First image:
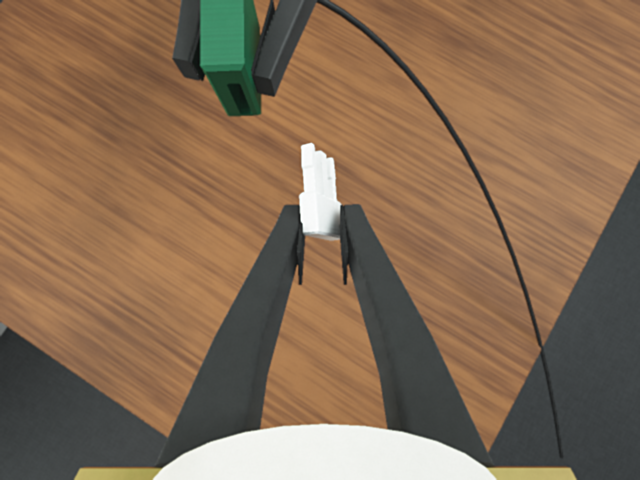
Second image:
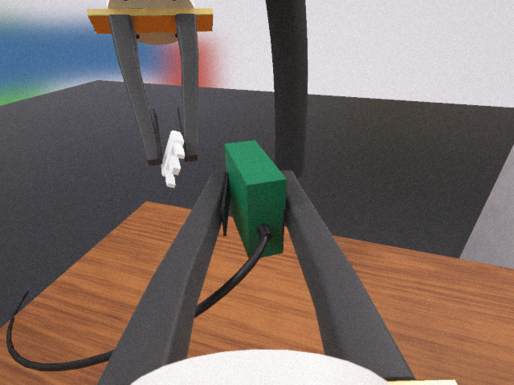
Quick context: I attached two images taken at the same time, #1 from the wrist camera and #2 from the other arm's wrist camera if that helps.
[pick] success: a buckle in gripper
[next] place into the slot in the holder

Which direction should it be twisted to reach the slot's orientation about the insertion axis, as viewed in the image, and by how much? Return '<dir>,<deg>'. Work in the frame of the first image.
clockwise,24
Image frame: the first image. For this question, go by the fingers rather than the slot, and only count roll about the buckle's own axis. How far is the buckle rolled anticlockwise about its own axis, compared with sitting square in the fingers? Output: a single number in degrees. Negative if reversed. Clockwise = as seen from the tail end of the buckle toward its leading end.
+24
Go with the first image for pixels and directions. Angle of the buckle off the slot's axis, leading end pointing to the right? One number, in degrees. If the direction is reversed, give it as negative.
-2
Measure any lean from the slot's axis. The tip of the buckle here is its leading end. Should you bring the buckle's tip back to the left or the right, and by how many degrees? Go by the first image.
The right, 2°
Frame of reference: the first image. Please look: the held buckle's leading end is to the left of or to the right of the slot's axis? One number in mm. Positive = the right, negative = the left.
+35
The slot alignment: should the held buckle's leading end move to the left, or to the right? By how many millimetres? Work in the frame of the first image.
left, 35 mm
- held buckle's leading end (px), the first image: (318, 153)
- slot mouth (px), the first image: (240, 100)
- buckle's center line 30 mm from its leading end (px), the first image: (323, 218)
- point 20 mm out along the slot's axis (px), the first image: (240, 141)
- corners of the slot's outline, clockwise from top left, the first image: (226, 83), (239, 83), (252, 113), (240, 114)
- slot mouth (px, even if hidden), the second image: (238, 180)
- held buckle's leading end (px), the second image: (175, 171)
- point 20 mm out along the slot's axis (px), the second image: (230, 166)
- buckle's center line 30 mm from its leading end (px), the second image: (172, 154)
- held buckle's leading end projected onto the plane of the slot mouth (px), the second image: (178, 191)
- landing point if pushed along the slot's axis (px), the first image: (316, 98)
